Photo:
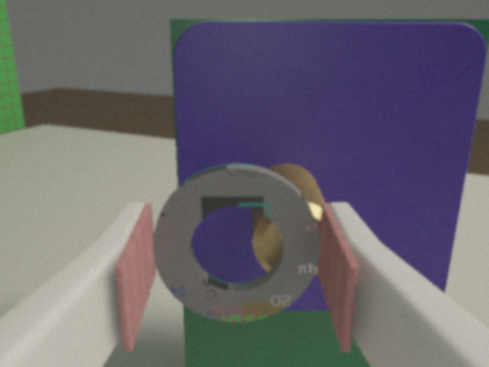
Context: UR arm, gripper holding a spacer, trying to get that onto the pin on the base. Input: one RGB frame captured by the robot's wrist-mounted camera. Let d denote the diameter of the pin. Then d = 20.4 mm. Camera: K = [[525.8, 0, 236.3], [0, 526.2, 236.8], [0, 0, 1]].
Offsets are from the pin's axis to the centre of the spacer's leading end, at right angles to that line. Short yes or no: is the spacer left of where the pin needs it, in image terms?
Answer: Yes

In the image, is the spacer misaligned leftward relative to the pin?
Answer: Yes

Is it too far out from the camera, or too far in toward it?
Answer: Too far in toward the camera, 2.5 mm.

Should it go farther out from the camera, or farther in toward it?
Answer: Farther out from the camera, 2.5 mm.

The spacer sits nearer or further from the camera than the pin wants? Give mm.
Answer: Nearer, 2.5 mm.
